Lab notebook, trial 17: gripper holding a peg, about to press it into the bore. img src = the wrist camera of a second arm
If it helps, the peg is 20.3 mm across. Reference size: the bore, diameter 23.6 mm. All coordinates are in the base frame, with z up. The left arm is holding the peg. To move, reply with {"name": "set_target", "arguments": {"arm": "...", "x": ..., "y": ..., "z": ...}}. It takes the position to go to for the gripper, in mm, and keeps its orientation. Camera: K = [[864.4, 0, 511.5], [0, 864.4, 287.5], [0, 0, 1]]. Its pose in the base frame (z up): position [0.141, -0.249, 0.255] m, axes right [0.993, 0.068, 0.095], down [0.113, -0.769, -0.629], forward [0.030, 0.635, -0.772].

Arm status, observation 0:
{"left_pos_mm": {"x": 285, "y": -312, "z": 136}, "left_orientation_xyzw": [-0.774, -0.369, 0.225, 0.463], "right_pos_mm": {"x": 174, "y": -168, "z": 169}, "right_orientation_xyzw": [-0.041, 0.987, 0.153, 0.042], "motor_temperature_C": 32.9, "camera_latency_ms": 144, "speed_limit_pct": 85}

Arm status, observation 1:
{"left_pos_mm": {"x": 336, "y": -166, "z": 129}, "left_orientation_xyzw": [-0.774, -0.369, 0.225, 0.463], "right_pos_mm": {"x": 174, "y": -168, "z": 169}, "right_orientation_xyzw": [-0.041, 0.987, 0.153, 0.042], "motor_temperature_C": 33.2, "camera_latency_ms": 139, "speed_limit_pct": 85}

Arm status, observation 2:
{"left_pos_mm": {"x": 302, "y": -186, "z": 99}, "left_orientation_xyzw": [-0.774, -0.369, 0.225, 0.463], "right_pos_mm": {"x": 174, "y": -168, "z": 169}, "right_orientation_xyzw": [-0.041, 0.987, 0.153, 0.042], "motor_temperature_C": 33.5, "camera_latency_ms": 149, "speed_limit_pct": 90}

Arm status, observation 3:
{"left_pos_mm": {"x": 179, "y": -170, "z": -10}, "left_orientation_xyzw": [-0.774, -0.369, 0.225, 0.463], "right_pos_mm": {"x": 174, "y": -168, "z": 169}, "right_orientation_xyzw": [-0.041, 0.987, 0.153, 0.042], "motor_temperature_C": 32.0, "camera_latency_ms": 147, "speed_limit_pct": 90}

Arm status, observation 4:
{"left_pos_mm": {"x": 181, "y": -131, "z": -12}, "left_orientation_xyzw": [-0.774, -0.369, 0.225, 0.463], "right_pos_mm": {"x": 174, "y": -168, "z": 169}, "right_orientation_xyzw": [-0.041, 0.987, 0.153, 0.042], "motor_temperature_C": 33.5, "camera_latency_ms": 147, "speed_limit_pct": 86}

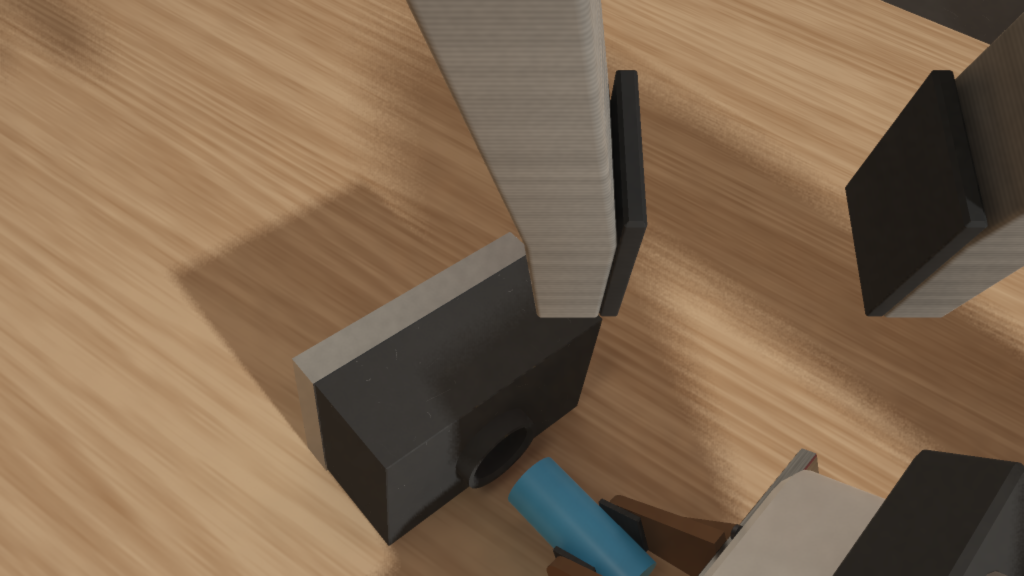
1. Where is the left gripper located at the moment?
{"x": 181, "y": -131, "z": -12}

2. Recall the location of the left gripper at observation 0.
{"x": 285, "y": -312, "z": 136}

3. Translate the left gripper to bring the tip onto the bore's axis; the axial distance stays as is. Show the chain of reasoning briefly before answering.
Now at {"x": 181, "y": -131, "z": -12}
Move by {"x": -2, "y": -2, "z": 5}
x: 181 - 2 = 179
y: -131 - 2 = -133
z: -12 + 5 = -7
So: {"name": "set_target", "arguments": {"arm": "left", "x": 179, "y": -133, "z": -7}}

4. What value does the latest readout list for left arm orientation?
[-0.774, -0.369, 0.225, 0.463]
